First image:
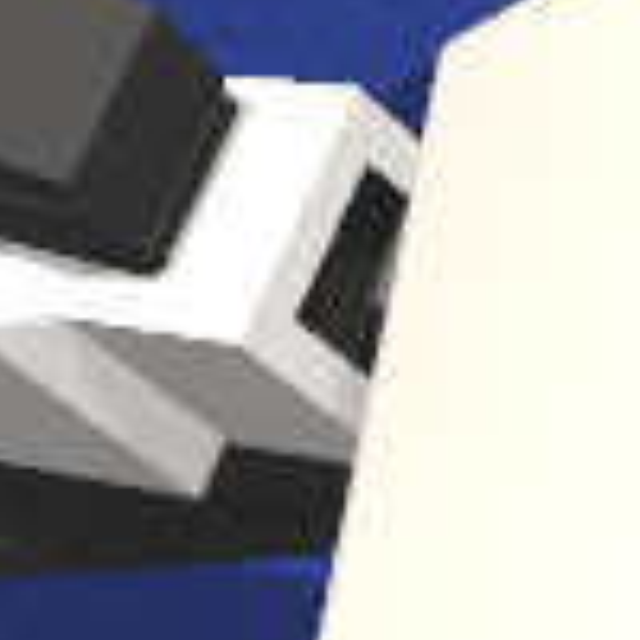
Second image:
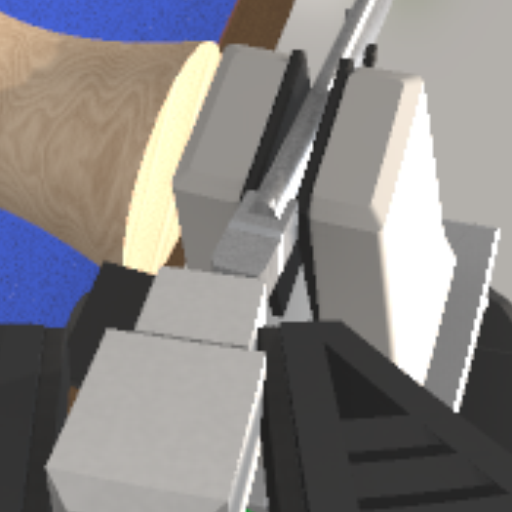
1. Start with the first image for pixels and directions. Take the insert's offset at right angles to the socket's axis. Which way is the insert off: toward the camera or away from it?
Toward the camera, 1.2 mm.
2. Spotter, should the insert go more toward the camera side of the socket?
No
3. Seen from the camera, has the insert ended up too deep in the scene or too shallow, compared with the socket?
Too shallow
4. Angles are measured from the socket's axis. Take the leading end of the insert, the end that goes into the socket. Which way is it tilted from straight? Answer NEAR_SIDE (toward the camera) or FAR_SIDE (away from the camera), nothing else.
FAR_SIDE
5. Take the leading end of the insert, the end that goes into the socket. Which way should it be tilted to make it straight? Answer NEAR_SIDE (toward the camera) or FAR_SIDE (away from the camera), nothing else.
NEAR_SIDE
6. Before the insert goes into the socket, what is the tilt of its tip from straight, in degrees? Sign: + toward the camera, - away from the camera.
-7°
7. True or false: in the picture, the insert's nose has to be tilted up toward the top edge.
True
